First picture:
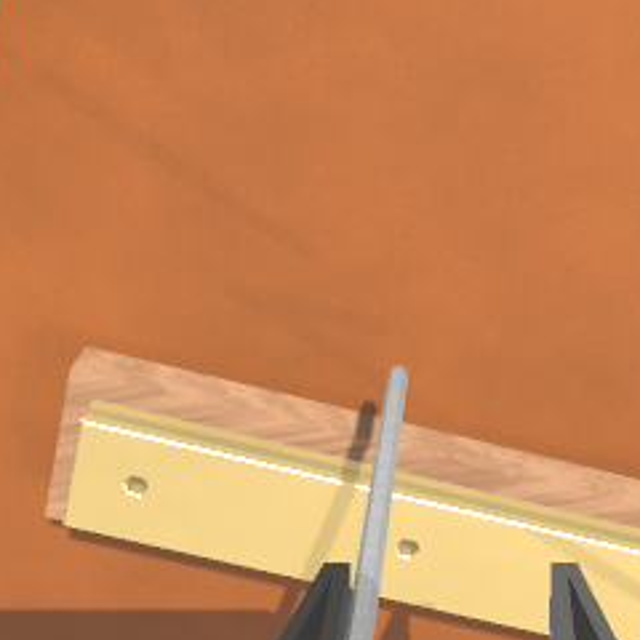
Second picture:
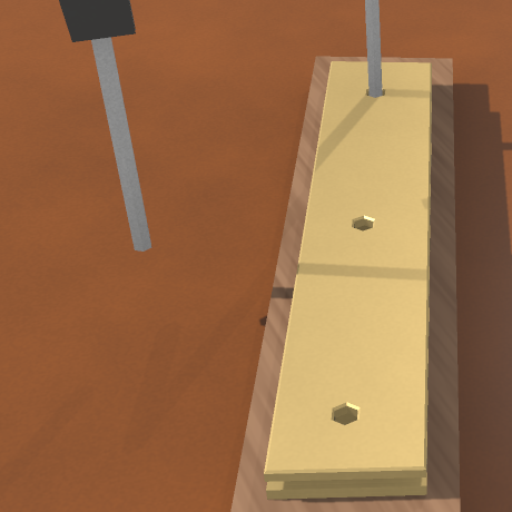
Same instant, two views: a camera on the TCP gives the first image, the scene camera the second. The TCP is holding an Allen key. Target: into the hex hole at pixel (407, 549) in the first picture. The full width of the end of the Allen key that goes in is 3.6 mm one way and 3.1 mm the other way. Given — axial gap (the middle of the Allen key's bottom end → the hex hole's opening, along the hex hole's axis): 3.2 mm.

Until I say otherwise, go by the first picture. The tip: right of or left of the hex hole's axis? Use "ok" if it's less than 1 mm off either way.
left
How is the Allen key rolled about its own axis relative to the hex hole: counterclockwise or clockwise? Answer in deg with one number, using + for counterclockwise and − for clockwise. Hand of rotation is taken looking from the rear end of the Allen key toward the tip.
+16
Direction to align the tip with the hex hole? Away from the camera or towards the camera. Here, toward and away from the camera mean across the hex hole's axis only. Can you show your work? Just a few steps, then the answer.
The first picture: tip at (398, 373), hex hole at (407, 549)
The second picture: tip at (142, 246), hex hole at (363, 223)
Let g be the gap along the axis, d the offset away from the first picture's camera, and s the offset to the right in the first picture
s ≈ -5.6 mm
In the first picture it looks -27.7 mm out along the axis: 0.7 g + 0.71 d + 0.01 s = -27.7
In the second picture it looks -41.5 mm across the axis (right is positive): 1.0 d - 0.06 s = -41.5
Solving: g = 2.9 mm, d = -41.8 mm
So: away
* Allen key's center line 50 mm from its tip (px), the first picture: (363, 609)
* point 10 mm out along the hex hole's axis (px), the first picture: (403, 591)
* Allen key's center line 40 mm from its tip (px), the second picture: (105, 61)
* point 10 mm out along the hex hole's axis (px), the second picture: (361, 183)
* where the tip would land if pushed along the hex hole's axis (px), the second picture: (145, 260)
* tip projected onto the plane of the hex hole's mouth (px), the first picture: (400, 362)
